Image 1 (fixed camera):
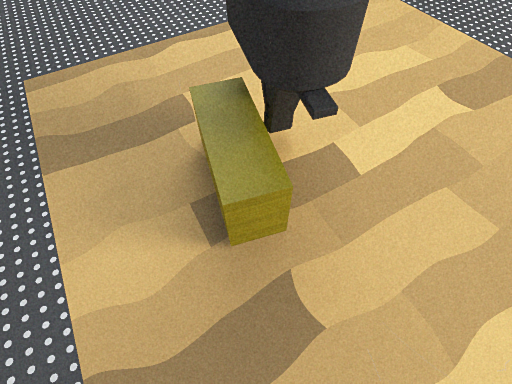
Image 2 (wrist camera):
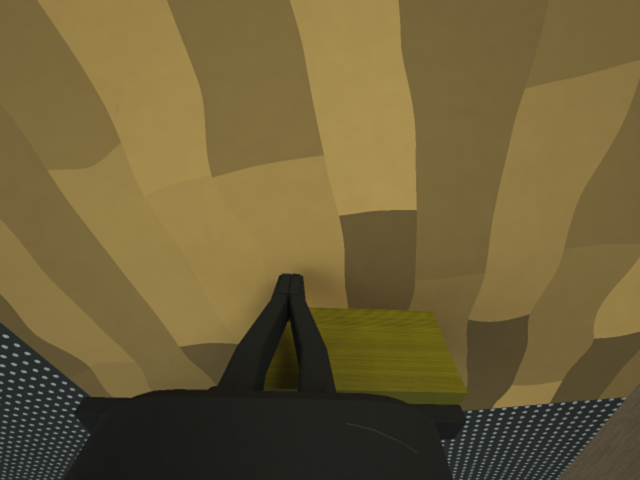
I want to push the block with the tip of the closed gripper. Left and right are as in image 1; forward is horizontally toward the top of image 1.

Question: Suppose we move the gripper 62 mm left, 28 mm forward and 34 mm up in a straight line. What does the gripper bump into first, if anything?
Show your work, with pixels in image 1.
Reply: Path of the gripper's tip: (277, 125) to (199, 69)
Height above the table: 9 mm to 43 mm
After 21 mm, a finger hits the block at (245, 116).
Answer: The block
